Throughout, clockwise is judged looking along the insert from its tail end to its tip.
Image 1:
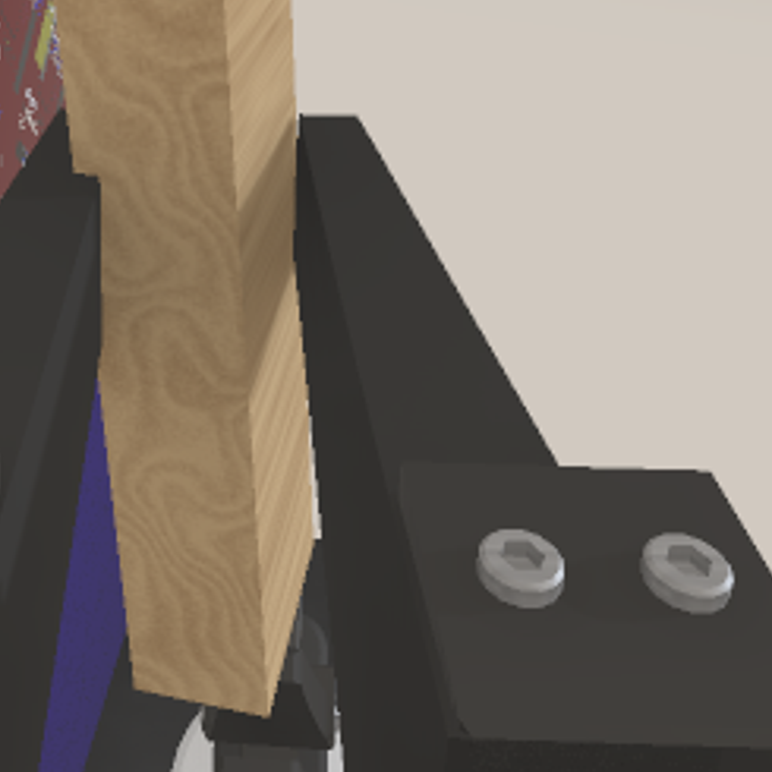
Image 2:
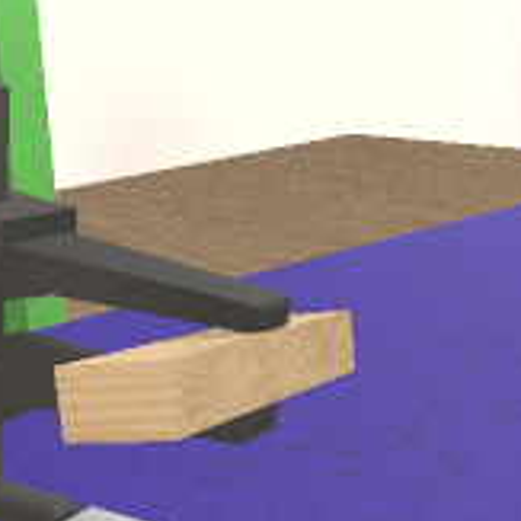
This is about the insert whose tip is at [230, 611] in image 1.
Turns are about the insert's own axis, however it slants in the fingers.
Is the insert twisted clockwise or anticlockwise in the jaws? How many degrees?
Clockwise, 15.3°
